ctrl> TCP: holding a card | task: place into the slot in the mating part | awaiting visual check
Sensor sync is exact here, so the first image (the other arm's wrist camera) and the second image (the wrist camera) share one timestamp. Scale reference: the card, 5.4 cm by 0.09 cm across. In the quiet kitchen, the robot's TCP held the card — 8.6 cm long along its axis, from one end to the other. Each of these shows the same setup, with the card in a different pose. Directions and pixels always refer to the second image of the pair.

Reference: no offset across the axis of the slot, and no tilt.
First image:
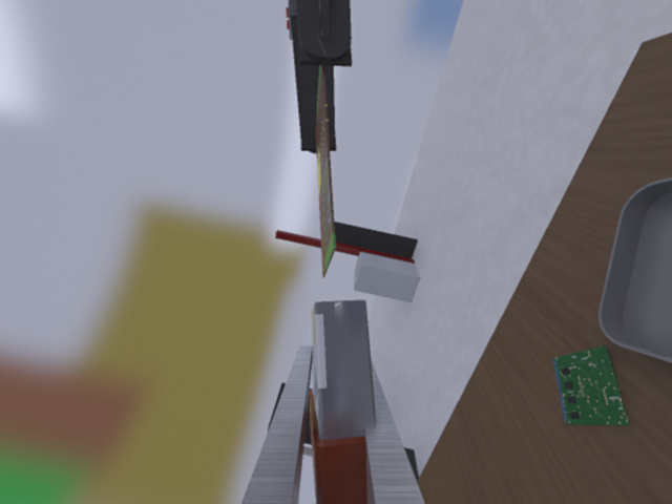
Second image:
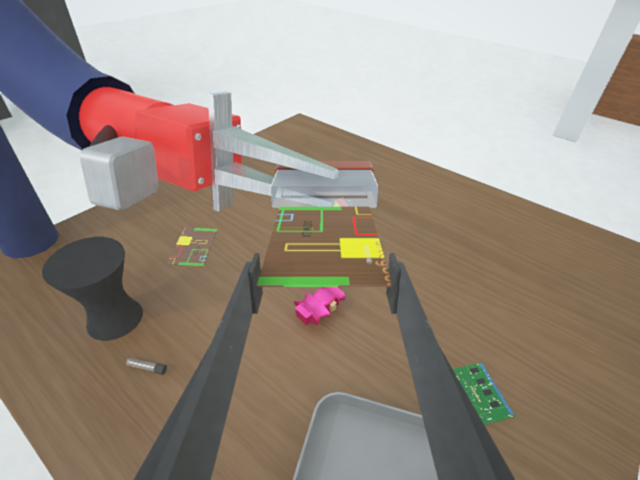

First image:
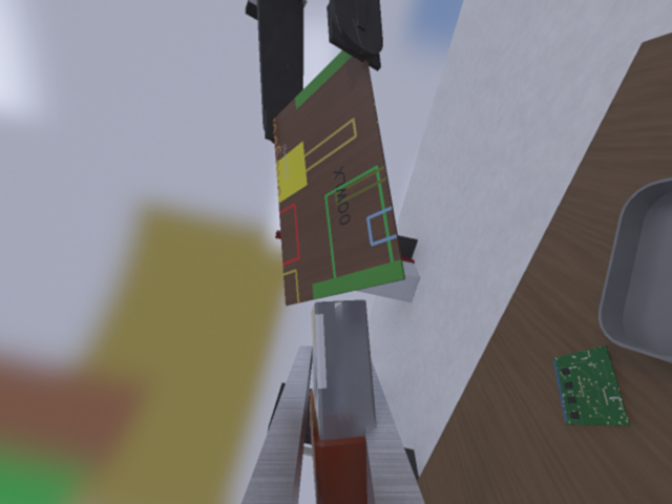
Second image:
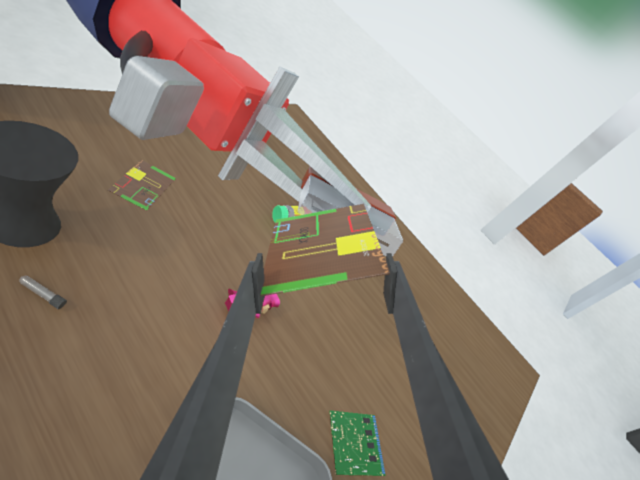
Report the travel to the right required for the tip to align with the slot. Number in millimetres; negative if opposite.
18.8
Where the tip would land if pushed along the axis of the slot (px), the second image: (319, 210)
